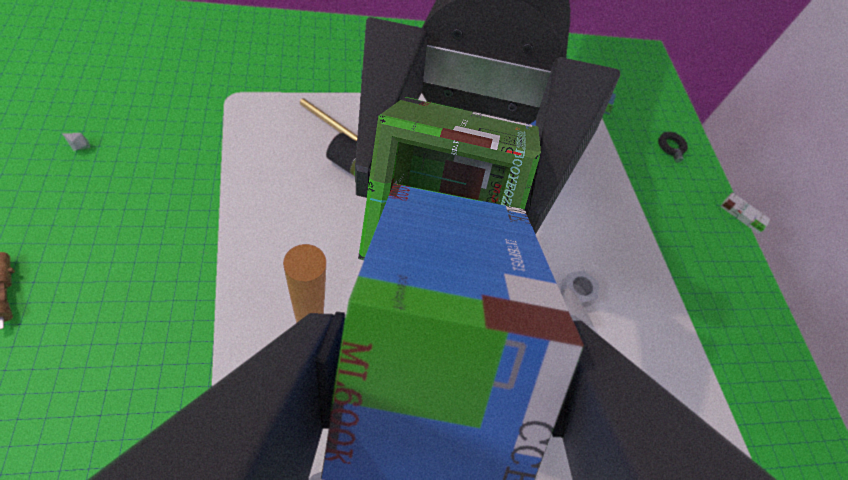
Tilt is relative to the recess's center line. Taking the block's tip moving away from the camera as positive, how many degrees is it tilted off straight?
5°

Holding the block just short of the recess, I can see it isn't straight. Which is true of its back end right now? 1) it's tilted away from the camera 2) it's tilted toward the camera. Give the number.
2

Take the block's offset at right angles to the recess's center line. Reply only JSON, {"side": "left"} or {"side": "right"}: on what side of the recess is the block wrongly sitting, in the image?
{"side": "right"}

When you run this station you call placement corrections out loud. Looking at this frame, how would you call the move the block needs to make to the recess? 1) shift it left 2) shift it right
1

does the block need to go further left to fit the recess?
yes

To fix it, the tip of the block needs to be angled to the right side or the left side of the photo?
It needs to be angled to the right side.

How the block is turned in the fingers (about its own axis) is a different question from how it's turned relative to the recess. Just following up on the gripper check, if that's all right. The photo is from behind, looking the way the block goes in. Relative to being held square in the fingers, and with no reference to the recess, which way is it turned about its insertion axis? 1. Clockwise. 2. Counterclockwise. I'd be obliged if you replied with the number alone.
1
